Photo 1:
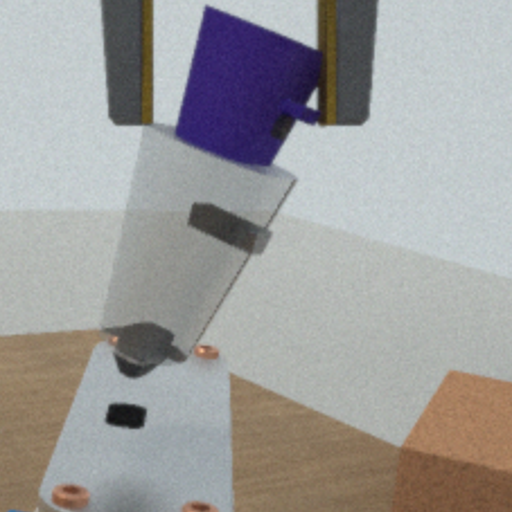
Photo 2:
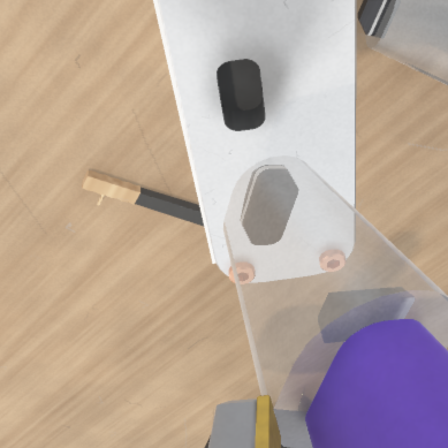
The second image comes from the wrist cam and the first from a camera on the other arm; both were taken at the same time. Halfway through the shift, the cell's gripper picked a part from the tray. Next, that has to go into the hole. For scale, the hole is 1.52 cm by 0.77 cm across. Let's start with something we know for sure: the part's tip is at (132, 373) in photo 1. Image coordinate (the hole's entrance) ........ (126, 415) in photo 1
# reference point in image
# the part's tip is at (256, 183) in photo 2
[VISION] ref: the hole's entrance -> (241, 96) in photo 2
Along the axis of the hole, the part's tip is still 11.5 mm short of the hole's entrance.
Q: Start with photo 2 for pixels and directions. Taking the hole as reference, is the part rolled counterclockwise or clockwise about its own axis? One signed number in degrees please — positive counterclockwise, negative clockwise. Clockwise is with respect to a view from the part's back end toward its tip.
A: -22

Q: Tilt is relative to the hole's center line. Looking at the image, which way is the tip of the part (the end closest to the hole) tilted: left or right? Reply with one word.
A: left

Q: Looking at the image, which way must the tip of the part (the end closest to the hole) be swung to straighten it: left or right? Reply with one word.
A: right

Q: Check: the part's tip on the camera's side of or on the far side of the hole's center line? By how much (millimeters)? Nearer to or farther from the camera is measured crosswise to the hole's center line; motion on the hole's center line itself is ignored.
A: 10.4 mm to the far side

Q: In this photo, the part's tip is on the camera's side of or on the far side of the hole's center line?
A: Far side

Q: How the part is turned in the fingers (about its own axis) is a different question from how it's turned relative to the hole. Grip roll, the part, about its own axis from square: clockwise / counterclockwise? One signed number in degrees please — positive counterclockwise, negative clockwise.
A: -26
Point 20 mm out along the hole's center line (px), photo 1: (138, 316)
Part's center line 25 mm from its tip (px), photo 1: (182, 251)
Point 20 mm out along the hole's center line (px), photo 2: (252, 173)
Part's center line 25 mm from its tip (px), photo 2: (309, 280)
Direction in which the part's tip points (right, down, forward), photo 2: [-0.37, -0.75, 0.56]
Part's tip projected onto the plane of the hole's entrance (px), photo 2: (250, 141)
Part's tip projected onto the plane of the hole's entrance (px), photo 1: (124, 432)
